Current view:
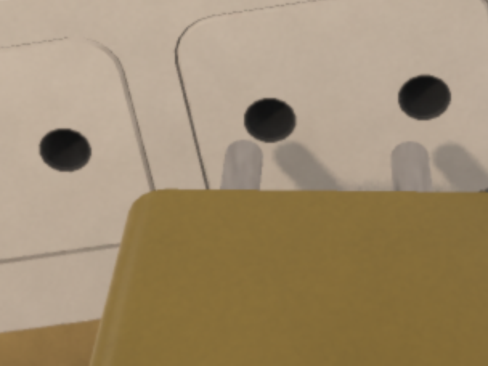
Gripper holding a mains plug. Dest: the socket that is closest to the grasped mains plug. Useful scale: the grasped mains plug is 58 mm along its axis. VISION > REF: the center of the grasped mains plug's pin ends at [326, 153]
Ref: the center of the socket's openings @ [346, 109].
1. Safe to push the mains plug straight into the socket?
Not yet. Turn the mains plug 10 degrees anticlockwise, as seen from its back end. Shift the mains plug 0.0025 m to the right. Then push it straight in.
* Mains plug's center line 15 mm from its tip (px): [325, 245]
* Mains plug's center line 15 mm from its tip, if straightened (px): [327, 245]
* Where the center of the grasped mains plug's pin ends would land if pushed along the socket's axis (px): [326, 112]
